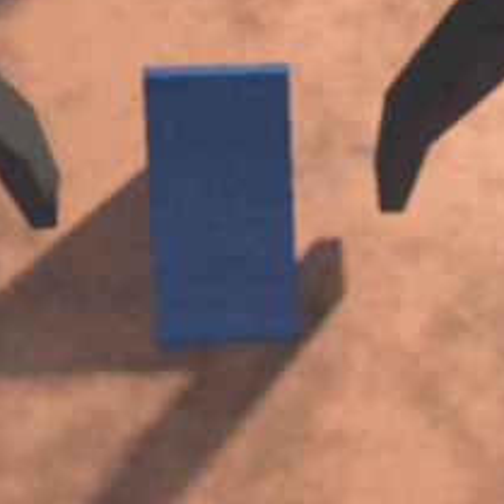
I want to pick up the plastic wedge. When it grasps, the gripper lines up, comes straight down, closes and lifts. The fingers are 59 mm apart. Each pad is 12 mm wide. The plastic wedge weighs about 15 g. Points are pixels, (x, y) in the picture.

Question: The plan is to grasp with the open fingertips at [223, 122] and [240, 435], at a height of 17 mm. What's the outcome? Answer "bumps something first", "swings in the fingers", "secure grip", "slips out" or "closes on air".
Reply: bumps something first
